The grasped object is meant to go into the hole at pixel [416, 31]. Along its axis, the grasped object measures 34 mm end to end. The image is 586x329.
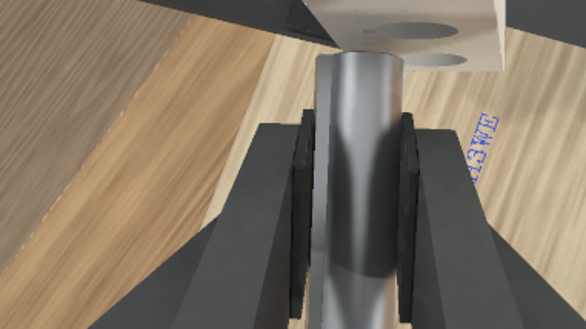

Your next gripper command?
Twist the grasped object 20° counterclockwise, as seen from its back end. Move the grasped object 5 mm right and 10 mm toward the camera. Then push it straight in.
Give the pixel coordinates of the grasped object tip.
(366, 58)
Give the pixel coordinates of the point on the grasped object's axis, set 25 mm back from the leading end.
(358, 278)
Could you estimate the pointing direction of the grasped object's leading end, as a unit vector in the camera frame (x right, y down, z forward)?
[0.04, -0.99, 0.09]
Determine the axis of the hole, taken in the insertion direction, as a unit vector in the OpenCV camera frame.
[0.02, -1.00, 0.08]
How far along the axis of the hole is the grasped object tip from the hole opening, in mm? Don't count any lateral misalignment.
1 mm
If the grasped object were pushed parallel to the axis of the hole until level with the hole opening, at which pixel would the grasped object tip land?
(366, 47)
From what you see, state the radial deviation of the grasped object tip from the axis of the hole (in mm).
11 mm
